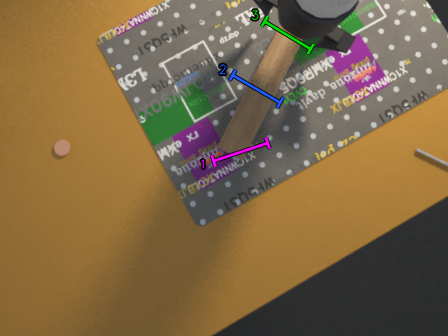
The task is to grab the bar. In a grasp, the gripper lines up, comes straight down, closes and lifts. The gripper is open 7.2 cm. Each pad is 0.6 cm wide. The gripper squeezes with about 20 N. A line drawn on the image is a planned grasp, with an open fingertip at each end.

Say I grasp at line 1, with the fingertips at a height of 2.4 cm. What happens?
The fingers miss it, and close on air.
